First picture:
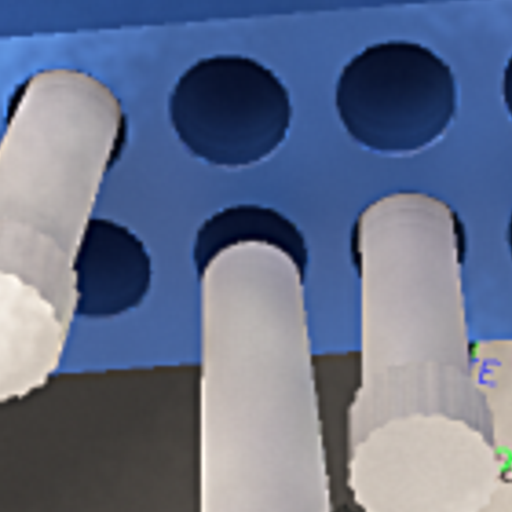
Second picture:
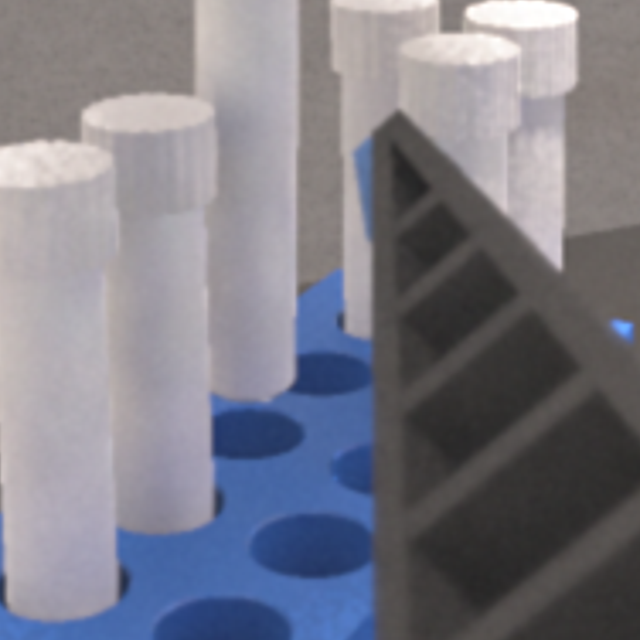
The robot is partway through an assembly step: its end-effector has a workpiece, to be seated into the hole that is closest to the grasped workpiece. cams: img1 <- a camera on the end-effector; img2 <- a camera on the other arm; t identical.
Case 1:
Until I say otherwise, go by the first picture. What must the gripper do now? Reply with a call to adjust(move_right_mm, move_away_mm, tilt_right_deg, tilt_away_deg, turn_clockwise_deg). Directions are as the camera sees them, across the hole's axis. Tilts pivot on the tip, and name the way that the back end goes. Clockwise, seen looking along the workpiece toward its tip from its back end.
adjust(-0.7, 0.8, -4, 6, 0)
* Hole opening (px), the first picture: [250, 257]
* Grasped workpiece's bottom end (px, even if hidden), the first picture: [251, 284]
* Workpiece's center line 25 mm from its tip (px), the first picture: [256, 357]
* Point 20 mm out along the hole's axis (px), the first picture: [242, 321]
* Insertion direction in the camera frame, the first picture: [-0.01, -0.49, 0.87]
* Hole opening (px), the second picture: [247, 431]
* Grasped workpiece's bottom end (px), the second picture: [246, 379]
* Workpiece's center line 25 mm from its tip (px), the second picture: [246, 240]
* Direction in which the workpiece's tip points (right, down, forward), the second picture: [0.00, 0.94, 0.34]
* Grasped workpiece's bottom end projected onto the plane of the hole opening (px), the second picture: [248, 434]
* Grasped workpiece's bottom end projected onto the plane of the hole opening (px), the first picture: [254, 254]
